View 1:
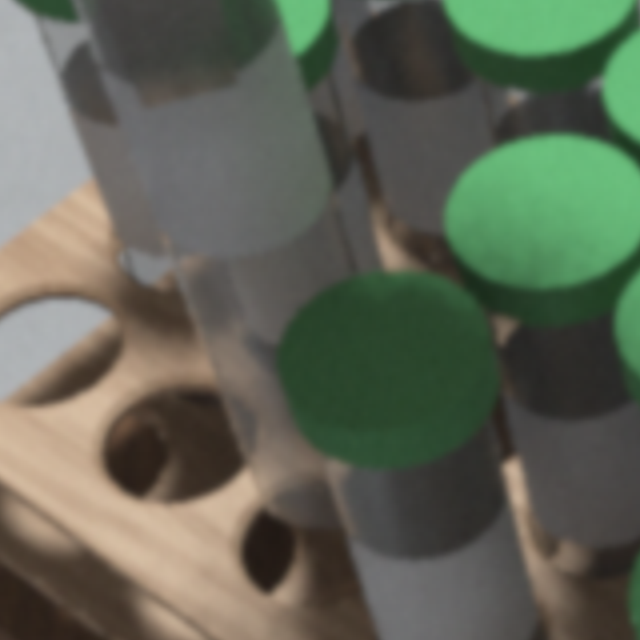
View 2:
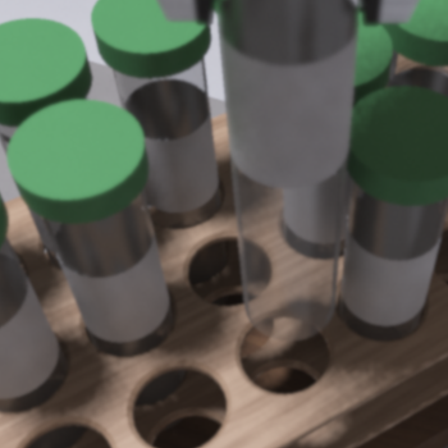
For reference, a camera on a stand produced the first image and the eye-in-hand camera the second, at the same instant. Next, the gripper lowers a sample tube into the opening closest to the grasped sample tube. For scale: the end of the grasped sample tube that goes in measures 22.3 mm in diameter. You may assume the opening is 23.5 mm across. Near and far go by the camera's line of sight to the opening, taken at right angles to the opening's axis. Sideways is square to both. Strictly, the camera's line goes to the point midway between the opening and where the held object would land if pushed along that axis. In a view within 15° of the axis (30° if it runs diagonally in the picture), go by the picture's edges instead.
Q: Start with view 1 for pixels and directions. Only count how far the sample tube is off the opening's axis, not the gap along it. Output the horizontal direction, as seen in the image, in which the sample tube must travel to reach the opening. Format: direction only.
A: left
